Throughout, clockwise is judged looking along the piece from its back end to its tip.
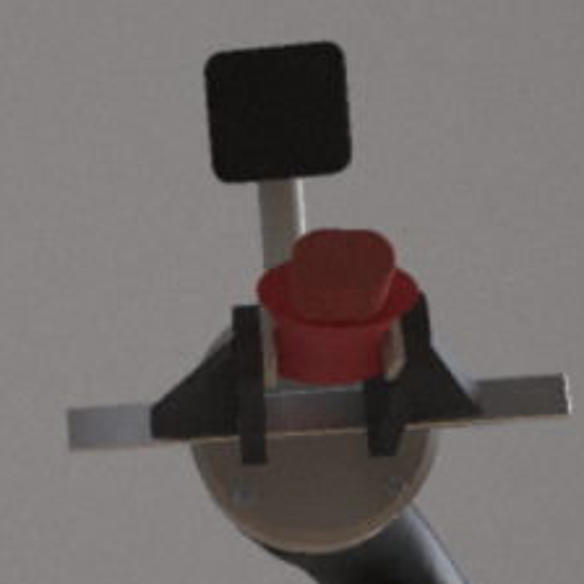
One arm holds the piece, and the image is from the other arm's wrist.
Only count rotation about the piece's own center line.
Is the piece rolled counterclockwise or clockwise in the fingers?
counterclockwise
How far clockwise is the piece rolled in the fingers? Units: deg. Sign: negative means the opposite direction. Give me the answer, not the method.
-6
